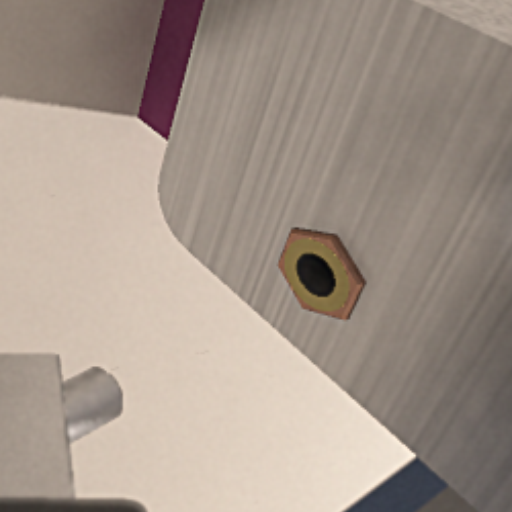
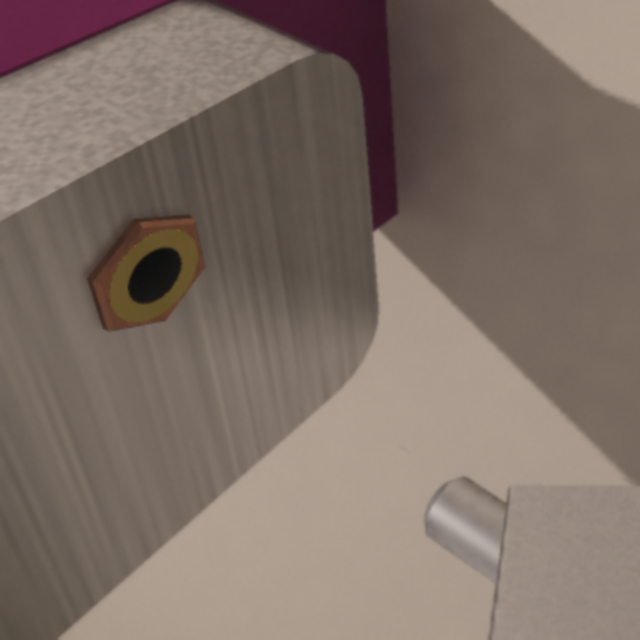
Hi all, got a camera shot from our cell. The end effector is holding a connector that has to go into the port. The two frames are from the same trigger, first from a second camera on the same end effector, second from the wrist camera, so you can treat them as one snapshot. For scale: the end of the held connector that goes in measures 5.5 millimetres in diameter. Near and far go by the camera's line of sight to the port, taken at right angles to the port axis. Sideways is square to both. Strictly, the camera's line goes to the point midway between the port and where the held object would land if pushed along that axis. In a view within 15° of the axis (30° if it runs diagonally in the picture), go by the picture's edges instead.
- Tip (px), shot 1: (110, 388)
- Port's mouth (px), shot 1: (315, 274)
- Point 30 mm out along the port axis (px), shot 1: (141, 359)
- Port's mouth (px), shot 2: (155, 275)
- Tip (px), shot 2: (440, 501)
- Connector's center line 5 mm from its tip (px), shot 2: (487, 533)
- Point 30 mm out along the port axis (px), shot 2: (393, 423)
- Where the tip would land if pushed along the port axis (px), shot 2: (136, 306)
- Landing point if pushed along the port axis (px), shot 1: (337, 275)
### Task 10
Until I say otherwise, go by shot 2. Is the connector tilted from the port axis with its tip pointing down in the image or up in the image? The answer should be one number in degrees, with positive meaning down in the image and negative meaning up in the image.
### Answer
-1
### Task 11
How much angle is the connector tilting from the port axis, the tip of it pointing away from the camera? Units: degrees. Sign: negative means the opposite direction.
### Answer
1
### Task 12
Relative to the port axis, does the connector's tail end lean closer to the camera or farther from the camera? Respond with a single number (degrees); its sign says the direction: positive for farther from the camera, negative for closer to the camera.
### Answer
-1
